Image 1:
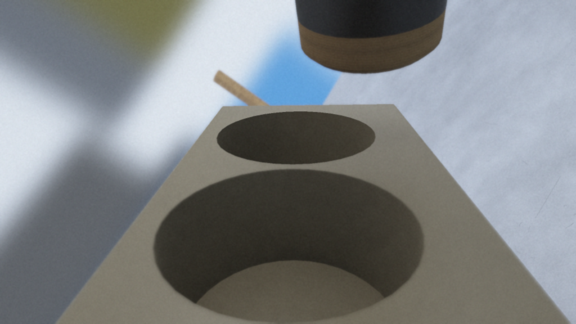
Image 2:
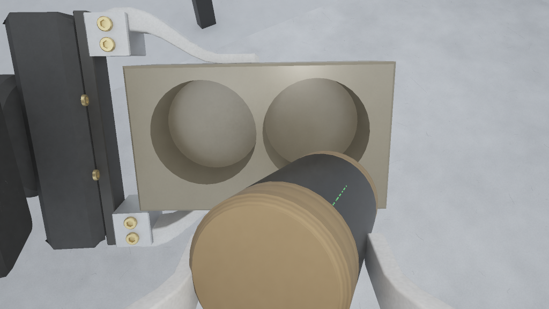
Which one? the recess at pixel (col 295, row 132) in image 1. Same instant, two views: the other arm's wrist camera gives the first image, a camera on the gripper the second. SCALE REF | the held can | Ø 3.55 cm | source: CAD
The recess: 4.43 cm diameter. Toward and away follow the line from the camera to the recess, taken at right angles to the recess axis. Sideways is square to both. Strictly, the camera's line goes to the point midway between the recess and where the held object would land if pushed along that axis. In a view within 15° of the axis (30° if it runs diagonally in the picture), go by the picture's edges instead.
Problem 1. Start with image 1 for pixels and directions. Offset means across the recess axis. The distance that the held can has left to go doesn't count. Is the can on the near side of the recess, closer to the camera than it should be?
No

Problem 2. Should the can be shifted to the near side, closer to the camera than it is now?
Yes

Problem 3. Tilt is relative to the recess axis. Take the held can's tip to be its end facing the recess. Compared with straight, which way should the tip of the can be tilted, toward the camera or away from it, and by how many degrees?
Toward the camera, 19.5°

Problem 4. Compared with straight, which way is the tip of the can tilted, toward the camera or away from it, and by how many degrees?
Away from the camera, 19.5°

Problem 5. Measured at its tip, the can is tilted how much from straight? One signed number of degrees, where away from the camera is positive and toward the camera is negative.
+19.5°

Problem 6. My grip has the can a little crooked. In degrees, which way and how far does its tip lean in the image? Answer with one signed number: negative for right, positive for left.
-4.5°

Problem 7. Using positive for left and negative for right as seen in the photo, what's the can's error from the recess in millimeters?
-19.2 mm

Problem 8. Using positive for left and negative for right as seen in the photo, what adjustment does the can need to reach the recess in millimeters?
+19.2 mm

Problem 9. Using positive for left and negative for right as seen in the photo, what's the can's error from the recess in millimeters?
-19.2 mm
